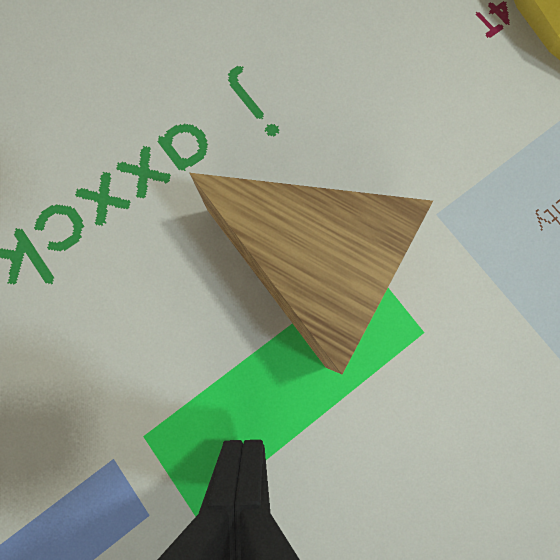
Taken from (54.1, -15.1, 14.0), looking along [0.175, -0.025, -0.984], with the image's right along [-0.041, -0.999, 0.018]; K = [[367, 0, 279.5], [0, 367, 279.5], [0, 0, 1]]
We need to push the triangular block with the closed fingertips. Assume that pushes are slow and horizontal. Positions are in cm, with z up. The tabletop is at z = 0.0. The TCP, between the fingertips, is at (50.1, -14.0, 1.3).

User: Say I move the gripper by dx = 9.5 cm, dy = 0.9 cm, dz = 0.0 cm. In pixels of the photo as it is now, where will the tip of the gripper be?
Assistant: (213, 194)

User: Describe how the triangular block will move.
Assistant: It slides, and turns clockwise by about 15° (seen from above).

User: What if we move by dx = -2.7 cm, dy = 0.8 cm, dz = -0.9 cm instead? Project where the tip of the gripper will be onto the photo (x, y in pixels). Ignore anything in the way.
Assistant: (223, 551)

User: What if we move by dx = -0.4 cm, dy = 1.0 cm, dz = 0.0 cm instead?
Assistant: (212, 488)
